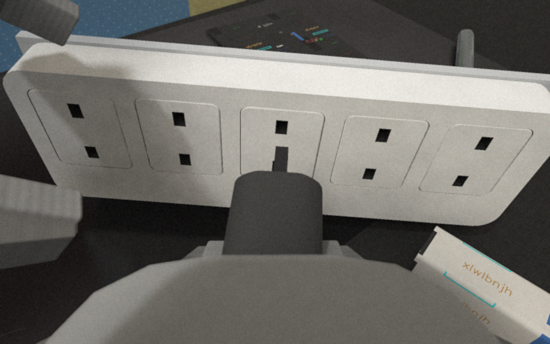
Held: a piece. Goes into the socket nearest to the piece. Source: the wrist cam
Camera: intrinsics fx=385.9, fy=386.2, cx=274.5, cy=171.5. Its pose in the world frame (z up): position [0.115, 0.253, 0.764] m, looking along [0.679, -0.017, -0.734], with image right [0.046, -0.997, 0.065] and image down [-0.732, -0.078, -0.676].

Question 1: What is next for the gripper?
Tilt the piece's rear end 4° toward the camera, pivoting on its tip. Roll it 4° clockwise, as seen from its rear end. Move the piece 1.3 mm left and 11.4 mm away from the camera. Then push it straight in.
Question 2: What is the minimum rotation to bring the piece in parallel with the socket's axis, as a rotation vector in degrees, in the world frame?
[0, 4, 2]
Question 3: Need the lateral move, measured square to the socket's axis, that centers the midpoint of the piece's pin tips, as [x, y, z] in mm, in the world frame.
[0.0, 0.9, -11.4]
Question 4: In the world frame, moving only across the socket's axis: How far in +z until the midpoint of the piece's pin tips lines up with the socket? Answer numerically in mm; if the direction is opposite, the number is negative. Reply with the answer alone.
-11.4
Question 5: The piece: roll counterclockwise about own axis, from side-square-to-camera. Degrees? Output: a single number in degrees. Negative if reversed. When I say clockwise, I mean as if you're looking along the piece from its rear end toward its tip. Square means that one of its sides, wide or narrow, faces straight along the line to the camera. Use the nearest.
+2
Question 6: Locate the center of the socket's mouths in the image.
[279, 148]
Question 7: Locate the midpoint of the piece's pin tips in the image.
[281, 173]
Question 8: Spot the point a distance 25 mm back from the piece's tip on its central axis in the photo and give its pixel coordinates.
[276, 238]
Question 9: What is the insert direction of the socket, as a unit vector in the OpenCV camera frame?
[0.05, -0.73, 0.68]
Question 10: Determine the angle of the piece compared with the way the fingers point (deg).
39°
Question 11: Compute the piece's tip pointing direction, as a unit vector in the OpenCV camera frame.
[0.08, -0.78, 0.62]
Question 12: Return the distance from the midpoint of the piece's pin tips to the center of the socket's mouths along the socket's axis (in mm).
24.4 mm
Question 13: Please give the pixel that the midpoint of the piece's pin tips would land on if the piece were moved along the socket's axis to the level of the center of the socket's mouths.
[283, 126]
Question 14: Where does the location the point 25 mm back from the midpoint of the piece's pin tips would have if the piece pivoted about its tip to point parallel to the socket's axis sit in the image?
[278, 235]
